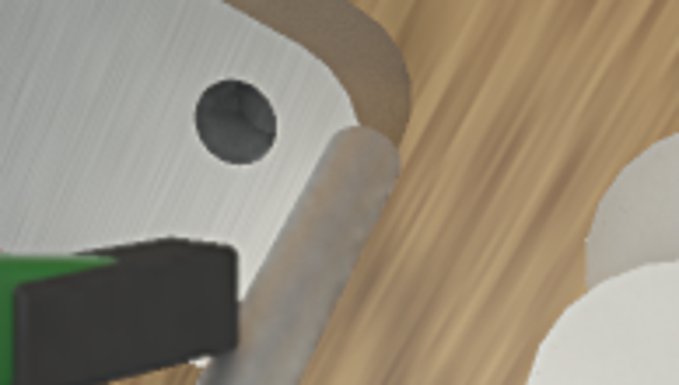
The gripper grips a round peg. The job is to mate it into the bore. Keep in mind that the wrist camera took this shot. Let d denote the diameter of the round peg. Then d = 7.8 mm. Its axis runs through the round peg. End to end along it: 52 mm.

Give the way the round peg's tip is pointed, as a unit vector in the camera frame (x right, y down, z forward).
[0.36, -0.51, 0.78]
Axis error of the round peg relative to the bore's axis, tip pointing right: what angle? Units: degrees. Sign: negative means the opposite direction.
0
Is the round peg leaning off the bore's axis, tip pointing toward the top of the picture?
Yes
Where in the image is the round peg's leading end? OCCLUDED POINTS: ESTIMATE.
(365, 155)
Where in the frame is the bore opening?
(235, 122)
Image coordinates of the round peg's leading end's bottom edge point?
(368, 182)
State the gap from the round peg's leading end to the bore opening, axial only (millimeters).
9 mm
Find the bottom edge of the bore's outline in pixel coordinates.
(235, 164)
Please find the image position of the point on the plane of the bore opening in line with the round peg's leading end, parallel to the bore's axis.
(393, 129)
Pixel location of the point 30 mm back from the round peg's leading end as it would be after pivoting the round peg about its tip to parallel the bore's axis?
(253, 261)
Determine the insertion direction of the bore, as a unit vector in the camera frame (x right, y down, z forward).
[0.38, -0.21, 0.90]
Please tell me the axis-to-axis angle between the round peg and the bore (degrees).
19 deg
